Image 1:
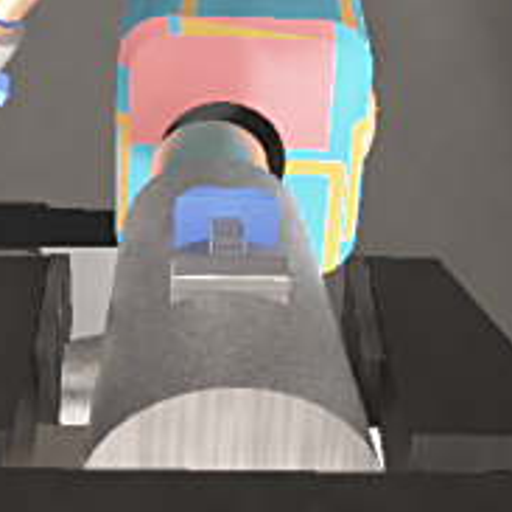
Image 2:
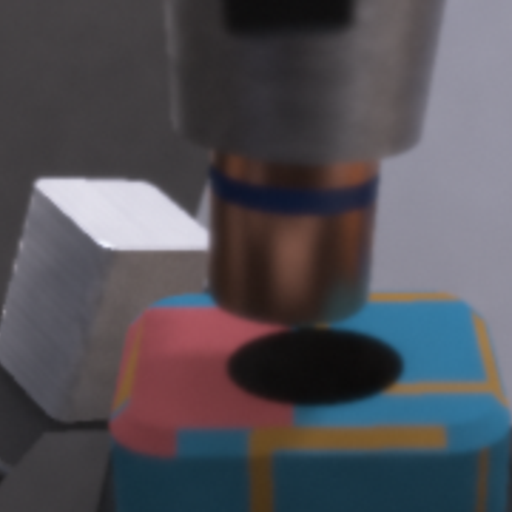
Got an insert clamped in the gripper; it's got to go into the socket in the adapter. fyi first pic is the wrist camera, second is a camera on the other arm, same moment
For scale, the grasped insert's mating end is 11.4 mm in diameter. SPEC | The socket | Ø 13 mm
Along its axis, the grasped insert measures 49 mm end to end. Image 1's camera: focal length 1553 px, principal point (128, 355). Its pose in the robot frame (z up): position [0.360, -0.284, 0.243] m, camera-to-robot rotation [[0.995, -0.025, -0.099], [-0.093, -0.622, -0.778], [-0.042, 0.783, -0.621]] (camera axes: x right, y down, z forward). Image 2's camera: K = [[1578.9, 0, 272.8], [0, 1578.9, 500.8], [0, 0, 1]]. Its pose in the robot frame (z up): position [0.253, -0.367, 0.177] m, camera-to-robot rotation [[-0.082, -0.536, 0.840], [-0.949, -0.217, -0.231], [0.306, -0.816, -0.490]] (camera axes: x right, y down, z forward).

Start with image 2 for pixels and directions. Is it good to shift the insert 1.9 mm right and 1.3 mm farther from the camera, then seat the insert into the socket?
No. Swing the insert's rear end 4° left and 2° closer to the camera, pivoting on its tip. Then make that move, and slide it straight in.
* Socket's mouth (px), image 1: (221, 161)
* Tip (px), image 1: (208, 170)
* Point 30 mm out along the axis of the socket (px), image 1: (221, 316)
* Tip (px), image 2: (287, 296)
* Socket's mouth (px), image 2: (314, 365)
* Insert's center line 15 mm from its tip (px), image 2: (299, 82)
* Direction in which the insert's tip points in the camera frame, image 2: [-0.05, 0.87, 0.49]
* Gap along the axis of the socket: 6.0 mm
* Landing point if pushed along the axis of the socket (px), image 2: (289, 373)
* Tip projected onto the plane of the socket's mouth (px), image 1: (209, 143)
